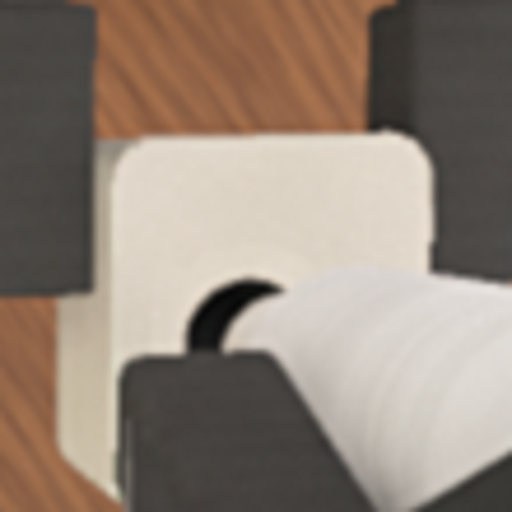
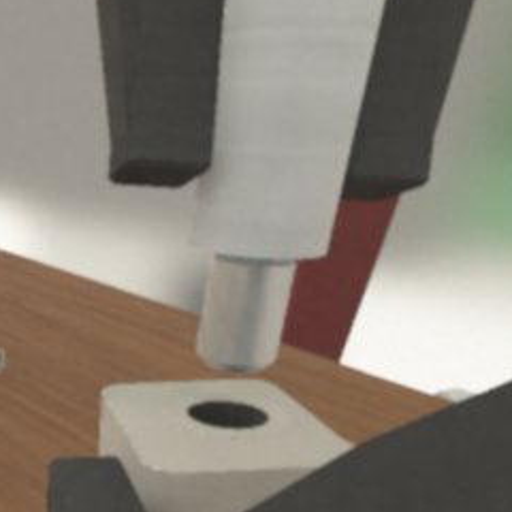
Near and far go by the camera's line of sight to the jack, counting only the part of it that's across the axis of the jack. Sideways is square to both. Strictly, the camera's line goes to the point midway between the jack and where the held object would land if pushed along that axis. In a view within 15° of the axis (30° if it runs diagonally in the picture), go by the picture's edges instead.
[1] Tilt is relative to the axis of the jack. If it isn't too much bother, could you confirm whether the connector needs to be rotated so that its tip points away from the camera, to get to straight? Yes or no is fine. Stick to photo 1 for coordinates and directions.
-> No

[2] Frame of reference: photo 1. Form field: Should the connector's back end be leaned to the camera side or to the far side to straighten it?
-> The back end should be leaned 3° to the far side.

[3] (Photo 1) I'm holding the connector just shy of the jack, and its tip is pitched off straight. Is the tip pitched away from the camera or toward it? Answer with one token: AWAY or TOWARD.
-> AWAY
